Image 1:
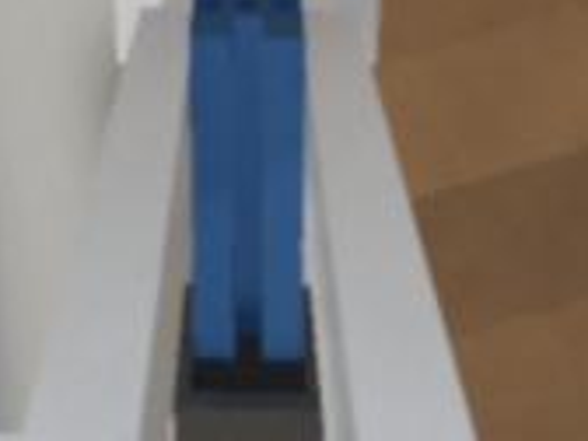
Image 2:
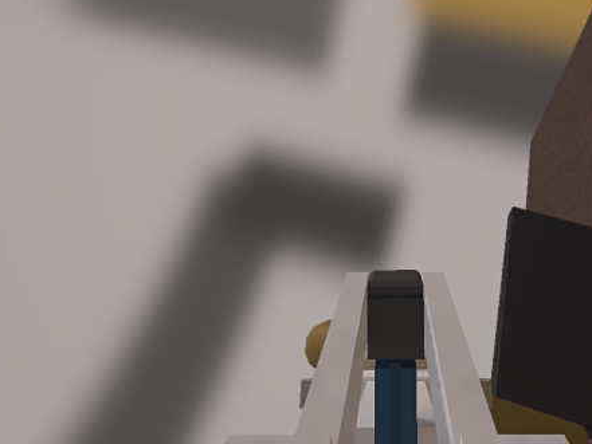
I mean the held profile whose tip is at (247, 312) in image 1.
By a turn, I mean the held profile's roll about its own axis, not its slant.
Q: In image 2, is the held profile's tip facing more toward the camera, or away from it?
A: toward
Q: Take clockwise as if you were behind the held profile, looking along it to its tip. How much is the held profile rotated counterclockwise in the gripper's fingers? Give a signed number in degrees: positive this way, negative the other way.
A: 0
